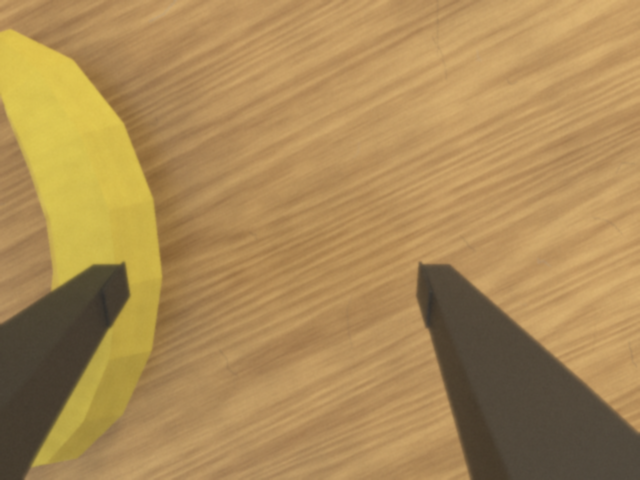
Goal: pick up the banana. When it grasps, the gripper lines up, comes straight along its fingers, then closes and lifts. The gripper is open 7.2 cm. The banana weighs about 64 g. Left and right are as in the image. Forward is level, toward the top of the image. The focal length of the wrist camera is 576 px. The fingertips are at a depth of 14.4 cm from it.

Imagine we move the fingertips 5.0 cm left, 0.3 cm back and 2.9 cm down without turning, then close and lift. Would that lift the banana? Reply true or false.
true

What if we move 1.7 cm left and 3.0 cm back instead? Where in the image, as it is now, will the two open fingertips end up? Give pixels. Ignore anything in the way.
(66, 392) and (346, 392)

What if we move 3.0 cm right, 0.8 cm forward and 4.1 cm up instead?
(219, 285) and (626, 286)

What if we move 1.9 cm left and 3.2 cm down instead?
(101, 255) and (337, 255)

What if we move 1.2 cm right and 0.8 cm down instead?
(185, 272) and (459, 272)
